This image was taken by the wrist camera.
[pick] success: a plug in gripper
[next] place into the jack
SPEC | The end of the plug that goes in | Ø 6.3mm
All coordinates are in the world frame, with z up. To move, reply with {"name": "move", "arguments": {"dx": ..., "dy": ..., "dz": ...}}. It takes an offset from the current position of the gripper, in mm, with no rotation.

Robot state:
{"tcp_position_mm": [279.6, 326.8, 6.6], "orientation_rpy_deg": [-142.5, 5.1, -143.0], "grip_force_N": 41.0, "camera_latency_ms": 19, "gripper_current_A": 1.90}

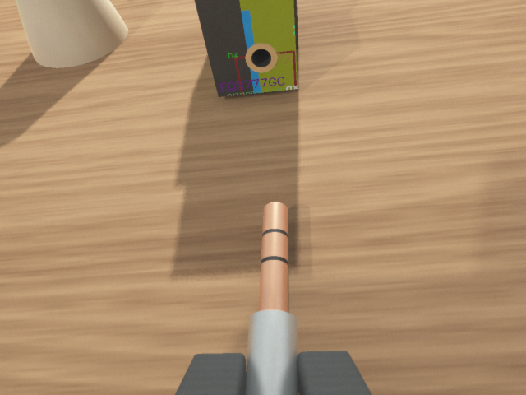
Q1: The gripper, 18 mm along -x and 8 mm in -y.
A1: {"name": "move", "arguments": {"dx": -18.0, "dy": -8.0, "dz": 0.0}}
